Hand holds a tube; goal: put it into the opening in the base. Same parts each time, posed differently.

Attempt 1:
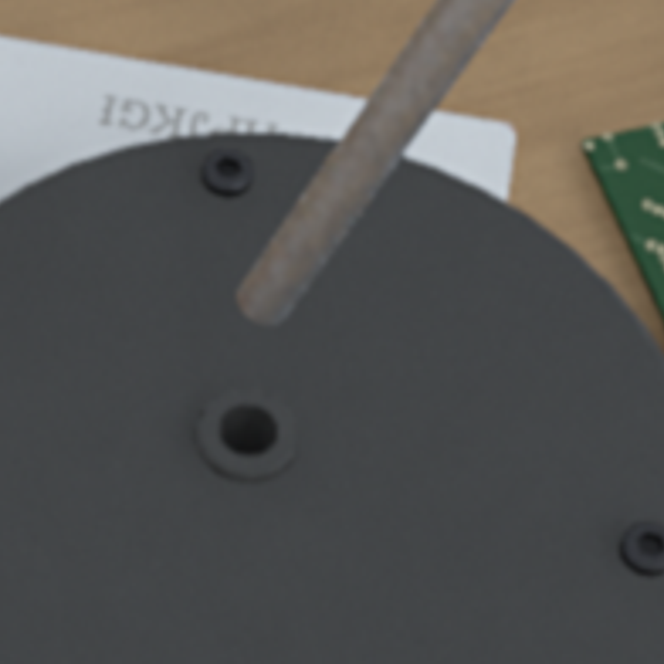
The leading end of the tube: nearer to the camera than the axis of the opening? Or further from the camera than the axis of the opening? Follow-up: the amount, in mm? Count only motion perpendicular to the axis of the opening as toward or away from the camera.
further, 0.2 mm
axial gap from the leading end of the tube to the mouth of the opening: 22.0 mm

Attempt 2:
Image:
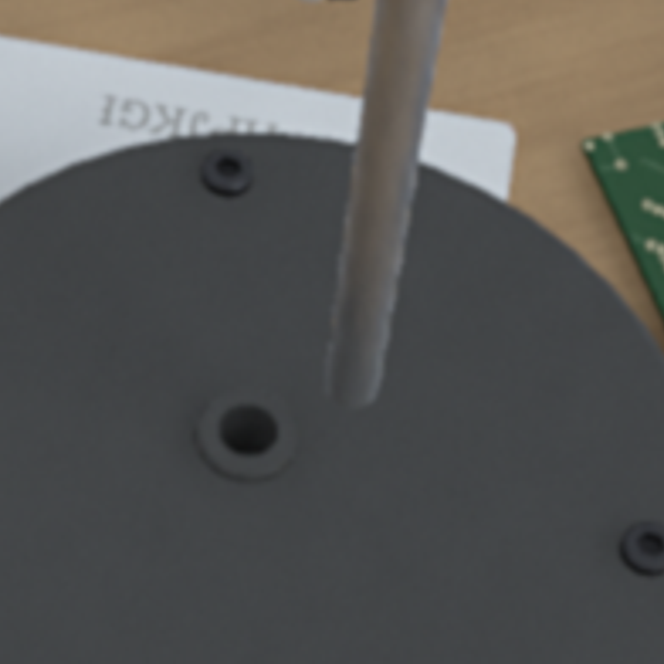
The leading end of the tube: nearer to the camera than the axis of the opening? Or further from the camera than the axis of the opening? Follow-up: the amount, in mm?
nearer, 2.3 mm
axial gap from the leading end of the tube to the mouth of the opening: 15.8 mm
